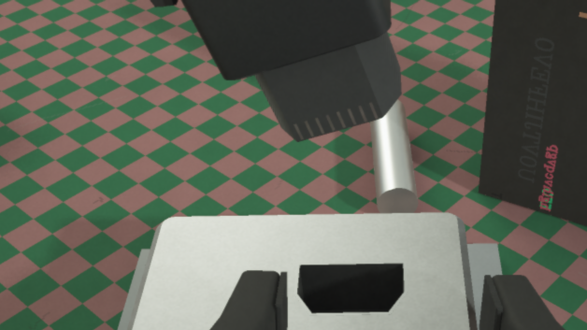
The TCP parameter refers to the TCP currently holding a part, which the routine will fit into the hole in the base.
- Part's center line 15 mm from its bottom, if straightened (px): (336, 34)
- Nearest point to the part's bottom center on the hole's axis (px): (339, 108)
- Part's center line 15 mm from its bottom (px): (311, 38)
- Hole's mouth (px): (350, 287)
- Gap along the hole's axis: 4.85 cm
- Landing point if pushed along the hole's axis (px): (352, 287)
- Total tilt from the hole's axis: 17.5 degrees
